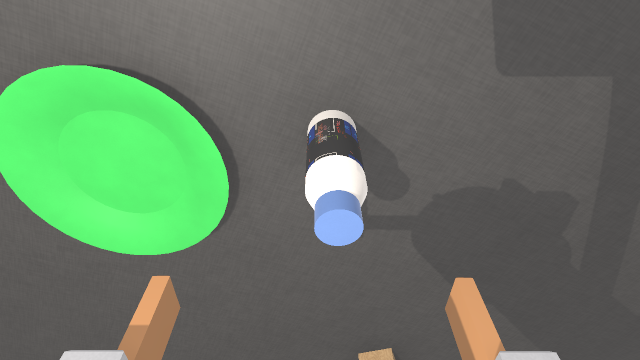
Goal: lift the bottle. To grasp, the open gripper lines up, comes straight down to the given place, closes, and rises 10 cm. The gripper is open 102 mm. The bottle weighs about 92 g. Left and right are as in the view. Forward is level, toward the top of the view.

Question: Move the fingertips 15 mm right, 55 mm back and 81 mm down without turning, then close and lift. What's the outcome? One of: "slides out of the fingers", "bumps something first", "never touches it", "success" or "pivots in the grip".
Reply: never touches it

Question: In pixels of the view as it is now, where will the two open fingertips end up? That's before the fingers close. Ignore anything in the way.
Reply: [260, 241] and [417, 242]

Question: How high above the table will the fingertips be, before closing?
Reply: 101 mm

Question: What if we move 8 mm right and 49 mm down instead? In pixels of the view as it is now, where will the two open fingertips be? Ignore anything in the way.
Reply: [226, 206] and [435, 208]

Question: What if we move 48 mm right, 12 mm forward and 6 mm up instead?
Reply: [303, 280] and [599, 282]

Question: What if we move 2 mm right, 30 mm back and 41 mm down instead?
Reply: [218, 261] and [416, 262]

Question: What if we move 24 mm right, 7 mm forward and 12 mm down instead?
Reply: [244, 252] and [504, 254]

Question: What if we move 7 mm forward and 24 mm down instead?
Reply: [190, 230] and [435, 232]

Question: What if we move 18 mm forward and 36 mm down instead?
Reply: [194, 193] and [432, 195]

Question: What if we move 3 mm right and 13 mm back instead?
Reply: [190, 310] and [448, 311]
